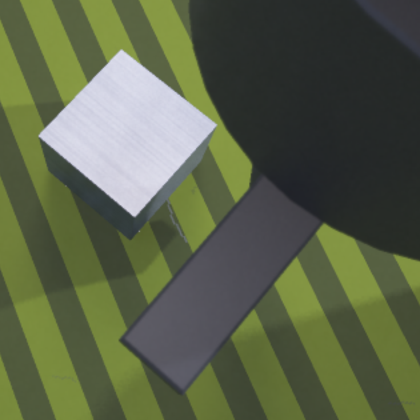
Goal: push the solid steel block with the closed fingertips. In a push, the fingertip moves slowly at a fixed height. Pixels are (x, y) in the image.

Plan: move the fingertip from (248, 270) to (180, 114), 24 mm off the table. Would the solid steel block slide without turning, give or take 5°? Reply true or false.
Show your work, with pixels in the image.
In the image, it goes mostly up.
The center of mass is at (126, 149). Projected to the push's height, it's at (126, 142).
The push's line passes right of the center of mass.
Pushing up, right of the center of mass, turns it counterclockwise.
Answer: false
